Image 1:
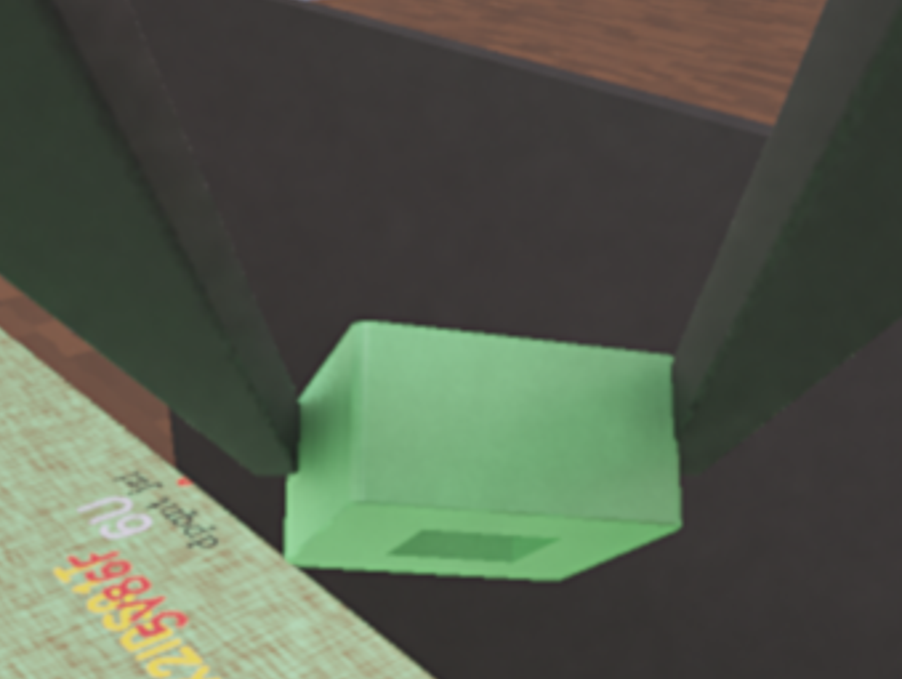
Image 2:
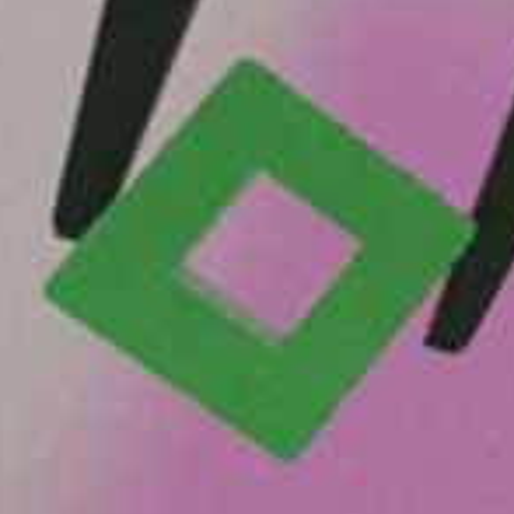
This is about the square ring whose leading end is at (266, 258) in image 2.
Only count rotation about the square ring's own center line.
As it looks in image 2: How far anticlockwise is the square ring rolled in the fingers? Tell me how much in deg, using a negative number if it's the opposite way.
-18
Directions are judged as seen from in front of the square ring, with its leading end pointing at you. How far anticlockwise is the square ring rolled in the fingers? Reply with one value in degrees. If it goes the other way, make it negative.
-18
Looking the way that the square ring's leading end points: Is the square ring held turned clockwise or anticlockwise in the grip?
Anticlockwise
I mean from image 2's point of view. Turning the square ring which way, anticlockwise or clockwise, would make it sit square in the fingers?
Anticlockwise
